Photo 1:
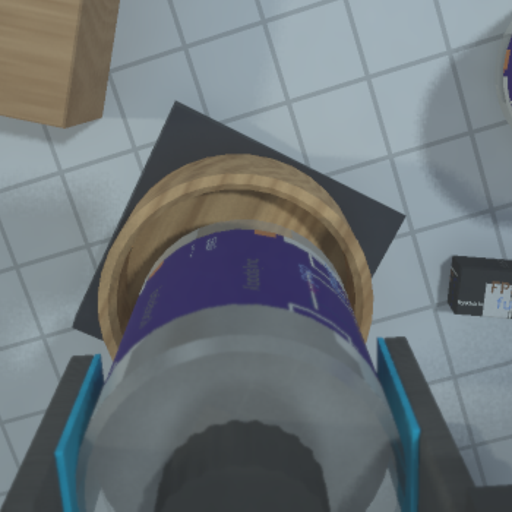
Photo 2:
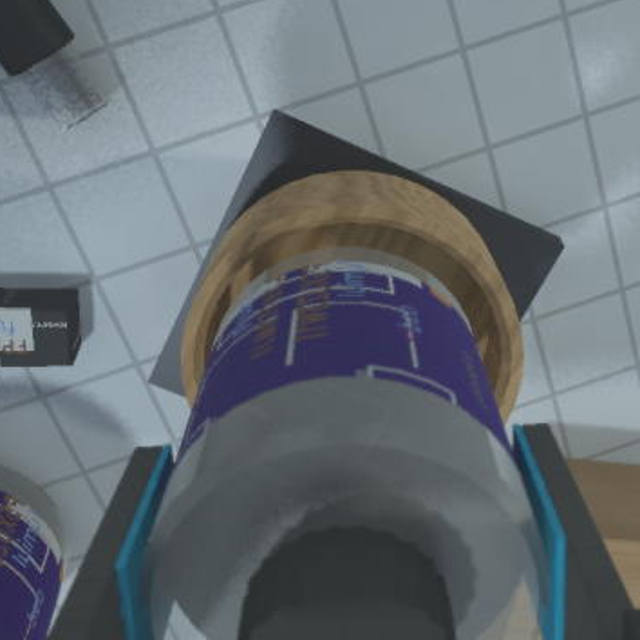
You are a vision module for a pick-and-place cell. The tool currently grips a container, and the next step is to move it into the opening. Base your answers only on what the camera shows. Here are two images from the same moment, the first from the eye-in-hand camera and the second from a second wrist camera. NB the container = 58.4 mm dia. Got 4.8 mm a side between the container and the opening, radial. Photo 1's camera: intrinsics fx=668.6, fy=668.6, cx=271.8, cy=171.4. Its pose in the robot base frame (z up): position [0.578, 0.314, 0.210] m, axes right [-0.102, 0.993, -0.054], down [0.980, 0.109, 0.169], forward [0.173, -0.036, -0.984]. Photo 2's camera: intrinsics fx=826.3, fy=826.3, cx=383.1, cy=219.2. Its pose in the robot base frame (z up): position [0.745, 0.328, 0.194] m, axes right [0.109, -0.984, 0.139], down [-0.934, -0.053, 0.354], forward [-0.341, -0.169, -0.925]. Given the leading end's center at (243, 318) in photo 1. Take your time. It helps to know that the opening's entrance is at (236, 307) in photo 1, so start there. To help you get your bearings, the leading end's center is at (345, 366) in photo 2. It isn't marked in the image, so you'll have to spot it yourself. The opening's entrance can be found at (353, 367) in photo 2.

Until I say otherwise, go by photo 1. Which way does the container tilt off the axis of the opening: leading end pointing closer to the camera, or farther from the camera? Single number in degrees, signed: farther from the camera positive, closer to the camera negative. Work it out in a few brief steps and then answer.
If it were straight, the container would be seen about 25° from end-on
It's seen about 25° from end-on
Its tail end leans 25 - 25 = 0°
Answer: 0
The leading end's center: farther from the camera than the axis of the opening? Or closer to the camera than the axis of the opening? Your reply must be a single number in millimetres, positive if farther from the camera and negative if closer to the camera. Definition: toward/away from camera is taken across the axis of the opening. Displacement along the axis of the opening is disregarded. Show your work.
Photo 1: leading end at (243, 318), opening at (236, 307)
Photo 2: leading end at (345, 366), opening at (353, 367)
Let g be the gap along the axis, d the offset away from photo 1's camera, and s the offset to the right in photo 1
s ≈ 1.9 mm
In photo 1 it looks 2.8 mm out along the axis: 0.4 g + 0.91 d - 0.01 s = 2.8
In photo 2 it looks -0.3 mm out along the axis: 0.47 g - 0.88 d - 0.03 s = -0.3
Solving: g = 2.9 mm, d = 1.8 mm
Answer: 1.8
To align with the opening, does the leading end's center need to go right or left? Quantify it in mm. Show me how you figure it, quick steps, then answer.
Leading end at (243, 318), opening at (236, 307)
Gap along the axis ≈ 2.9 mm
Pushed straight in, it lands at (243, 313)
Its miss has a component of 6.8 px right
Scale that way ≈ 3.55 px/mm
Offset = 6.8 / 3.55 = 1.9 mm
Answer: left, 1.9 mm
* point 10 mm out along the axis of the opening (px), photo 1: (236, 323)
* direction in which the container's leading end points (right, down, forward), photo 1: [-0.04, -0.21, 0.98]
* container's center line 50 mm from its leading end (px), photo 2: (346, 511)
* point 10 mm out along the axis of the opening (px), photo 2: (354, 389)
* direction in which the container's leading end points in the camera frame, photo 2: [-0.05, -0.31, 0.95]
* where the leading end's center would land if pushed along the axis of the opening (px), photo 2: (345, 360)
